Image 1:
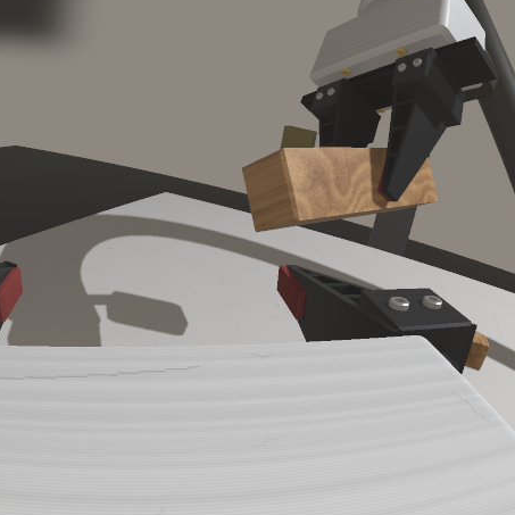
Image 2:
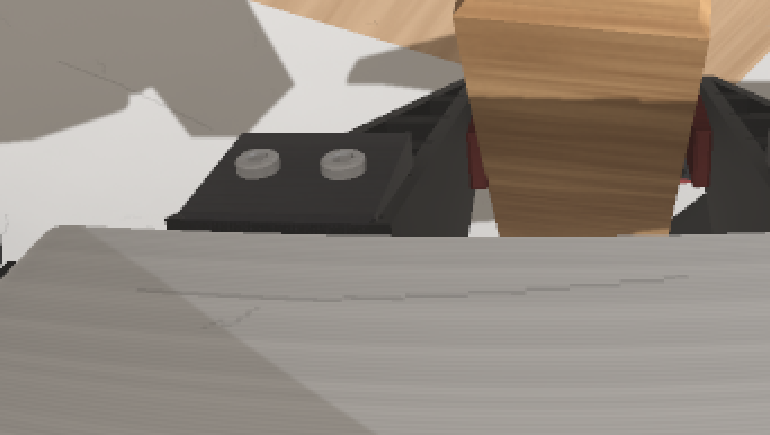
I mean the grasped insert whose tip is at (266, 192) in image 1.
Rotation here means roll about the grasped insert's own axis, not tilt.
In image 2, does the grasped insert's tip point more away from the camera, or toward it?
away

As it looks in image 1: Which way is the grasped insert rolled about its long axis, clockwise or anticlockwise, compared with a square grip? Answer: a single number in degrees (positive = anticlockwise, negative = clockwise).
7

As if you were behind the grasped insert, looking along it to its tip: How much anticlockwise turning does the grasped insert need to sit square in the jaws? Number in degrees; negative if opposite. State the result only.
7
